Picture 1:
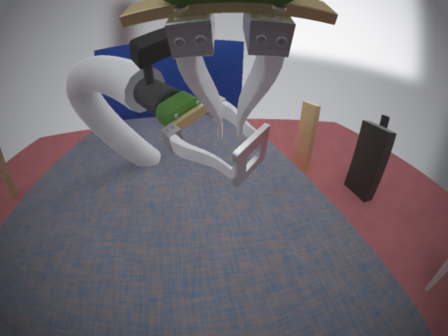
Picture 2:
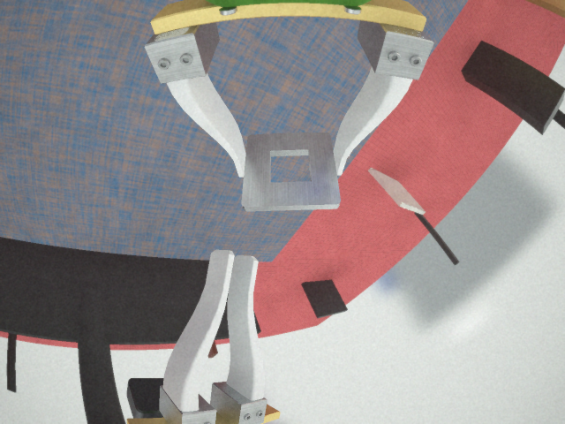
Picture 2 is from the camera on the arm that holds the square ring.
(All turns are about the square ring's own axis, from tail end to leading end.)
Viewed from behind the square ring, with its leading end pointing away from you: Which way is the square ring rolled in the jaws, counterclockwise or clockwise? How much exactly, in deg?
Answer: 0 deg
